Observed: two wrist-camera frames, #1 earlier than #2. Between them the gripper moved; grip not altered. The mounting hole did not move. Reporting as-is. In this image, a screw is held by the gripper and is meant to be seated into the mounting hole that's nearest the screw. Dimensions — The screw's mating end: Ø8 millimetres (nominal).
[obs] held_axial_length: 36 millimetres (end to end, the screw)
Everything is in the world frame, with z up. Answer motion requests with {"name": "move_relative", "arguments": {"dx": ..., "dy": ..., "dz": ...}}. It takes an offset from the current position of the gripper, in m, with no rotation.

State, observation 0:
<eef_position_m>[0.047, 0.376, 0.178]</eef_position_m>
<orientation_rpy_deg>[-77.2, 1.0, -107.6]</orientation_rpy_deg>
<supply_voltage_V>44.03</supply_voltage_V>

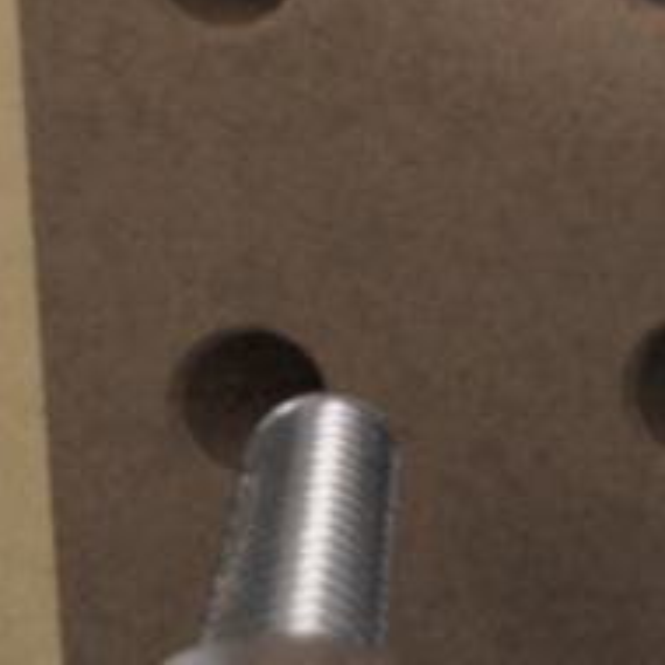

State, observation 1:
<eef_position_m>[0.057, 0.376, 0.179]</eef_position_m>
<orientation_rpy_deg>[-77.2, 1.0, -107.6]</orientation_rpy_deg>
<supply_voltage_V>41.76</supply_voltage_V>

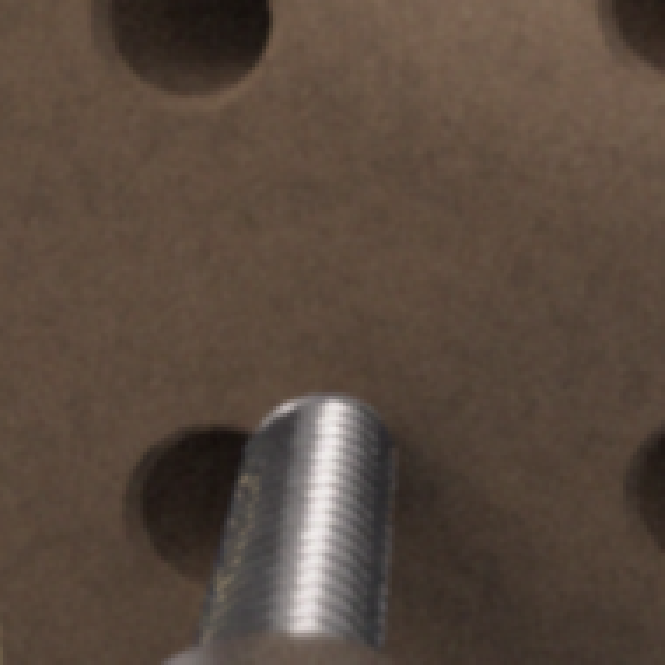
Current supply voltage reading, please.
41.76 V

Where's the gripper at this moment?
[0.057, 0.376, 0.179]

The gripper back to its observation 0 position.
{"name": "move_relative", "arguments": {"dx": -0.010, "dy": 0.000, "dz": -0.001}}

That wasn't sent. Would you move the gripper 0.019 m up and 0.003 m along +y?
{"name": "move_relative", "arguments": {"dx": 0.000, "dy": 0.003, "dz": 0.019}}
